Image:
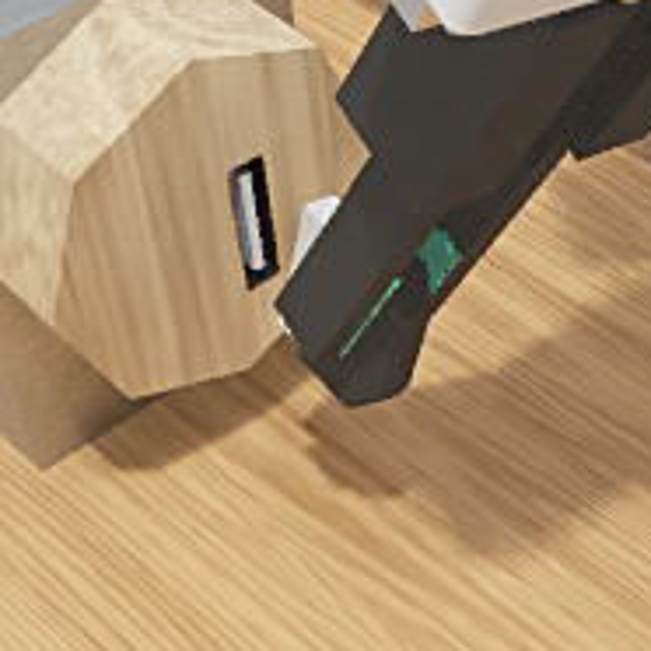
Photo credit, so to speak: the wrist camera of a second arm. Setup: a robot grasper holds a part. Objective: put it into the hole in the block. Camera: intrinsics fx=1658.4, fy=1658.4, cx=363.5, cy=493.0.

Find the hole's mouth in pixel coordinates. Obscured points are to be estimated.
[254, 224]

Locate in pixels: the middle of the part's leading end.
[305, 260]

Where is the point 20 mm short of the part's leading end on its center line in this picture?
[370, 323]

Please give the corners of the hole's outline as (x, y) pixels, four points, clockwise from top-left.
[227, 173], [262, 153], [280, 272], [247, 292]

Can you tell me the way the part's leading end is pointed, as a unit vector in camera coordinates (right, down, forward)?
[-0.63, -0.65, 0.42]

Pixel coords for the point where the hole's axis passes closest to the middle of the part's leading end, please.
[301, 261]

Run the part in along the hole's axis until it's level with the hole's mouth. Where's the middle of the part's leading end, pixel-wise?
[259, 223]

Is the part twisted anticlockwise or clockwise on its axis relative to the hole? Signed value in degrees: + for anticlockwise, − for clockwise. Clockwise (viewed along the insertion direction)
-14

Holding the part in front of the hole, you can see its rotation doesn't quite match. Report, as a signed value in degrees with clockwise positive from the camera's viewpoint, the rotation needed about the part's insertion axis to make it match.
-14 degrees

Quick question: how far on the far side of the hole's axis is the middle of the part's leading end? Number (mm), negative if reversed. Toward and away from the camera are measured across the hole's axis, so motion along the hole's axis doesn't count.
+0.9

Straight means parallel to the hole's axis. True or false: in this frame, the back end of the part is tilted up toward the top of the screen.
False

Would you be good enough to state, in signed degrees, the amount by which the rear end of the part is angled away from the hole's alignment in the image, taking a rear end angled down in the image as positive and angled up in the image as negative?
+5°

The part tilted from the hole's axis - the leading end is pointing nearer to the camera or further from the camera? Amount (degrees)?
6 deg nearer

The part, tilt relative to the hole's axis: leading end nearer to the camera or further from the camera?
Nearer
